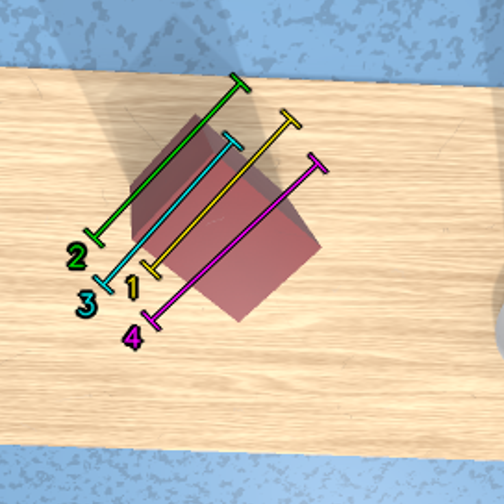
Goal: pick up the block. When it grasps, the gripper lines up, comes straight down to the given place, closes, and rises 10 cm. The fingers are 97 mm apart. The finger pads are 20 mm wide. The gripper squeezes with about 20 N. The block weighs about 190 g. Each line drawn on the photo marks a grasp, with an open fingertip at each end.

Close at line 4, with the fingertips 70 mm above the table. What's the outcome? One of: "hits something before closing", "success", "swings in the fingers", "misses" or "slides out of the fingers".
misses
